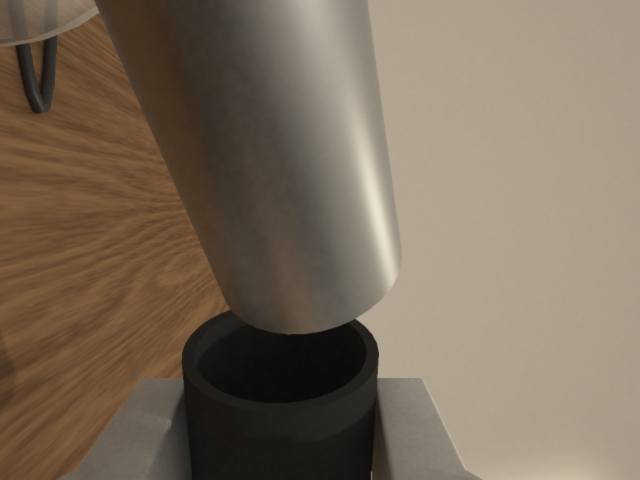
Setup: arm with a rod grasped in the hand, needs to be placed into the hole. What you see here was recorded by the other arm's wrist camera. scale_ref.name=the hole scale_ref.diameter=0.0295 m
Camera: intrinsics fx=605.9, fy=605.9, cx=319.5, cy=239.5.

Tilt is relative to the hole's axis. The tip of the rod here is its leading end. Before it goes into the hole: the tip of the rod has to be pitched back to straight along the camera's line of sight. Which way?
Toward the lens

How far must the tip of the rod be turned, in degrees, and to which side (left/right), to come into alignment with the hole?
12 degrees, left

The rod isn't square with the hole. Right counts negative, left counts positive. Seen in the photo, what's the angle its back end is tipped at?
12°

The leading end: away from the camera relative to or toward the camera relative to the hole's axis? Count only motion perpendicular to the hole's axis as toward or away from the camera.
toward

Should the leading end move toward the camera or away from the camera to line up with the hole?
away
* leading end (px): (309, 261)
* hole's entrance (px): (281, 348)
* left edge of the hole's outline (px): (195, 349)
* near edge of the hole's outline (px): (279, 403)
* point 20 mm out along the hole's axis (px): (279, 241)
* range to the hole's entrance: 10.6 cm

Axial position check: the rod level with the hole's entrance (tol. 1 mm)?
no
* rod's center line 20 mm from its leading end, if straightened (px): (310, 135)
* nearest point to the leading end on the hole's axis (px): (279, 254)
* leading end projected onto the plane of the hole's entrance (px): (309, 356)
